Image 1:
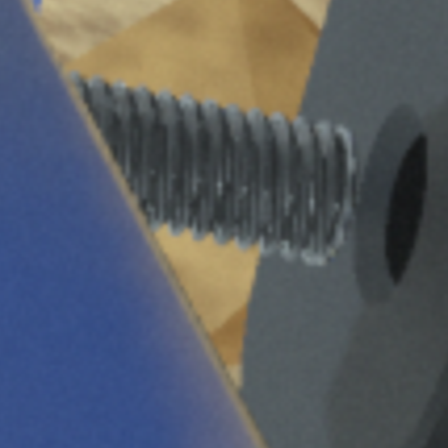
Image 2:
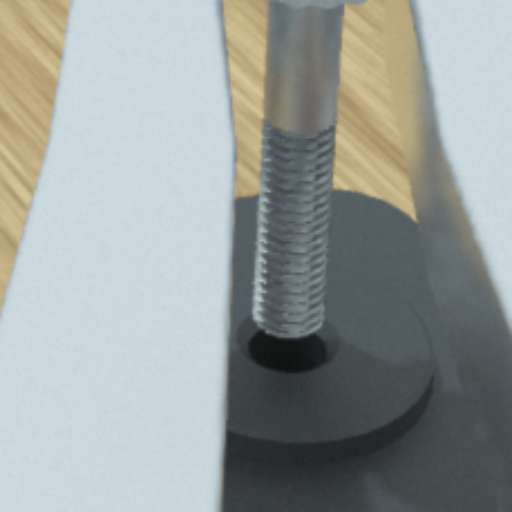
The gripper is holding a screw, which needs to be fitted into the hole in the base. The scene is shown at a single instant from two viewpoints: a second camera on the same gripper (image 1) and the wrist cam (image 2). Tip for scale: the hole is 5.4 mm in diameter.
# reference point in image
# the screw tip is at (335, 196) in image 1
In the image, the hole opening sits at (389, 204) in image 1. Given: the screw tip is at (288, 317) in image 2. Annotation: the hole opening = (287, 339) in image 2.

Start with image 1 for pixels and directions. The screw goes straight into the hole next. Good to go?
Yes. It's lined up and straight, so guide it straight in.
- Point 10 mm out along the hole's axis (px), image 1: (106, 147)
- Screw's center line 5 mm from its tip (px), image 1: (194, 167)
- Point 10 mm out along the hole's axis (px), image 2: (294, 217)
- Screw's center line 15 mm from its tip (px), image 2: (298, 129)
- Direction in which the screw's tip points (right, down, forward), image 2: [-0.01, 0.92, 0.40]
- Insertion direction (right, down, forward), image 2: [-0.01, 0.92, 0.40]
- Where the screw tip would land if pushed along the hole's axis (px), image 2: (287, 339)
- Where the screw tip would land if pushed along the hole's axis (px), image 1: (389, 207)
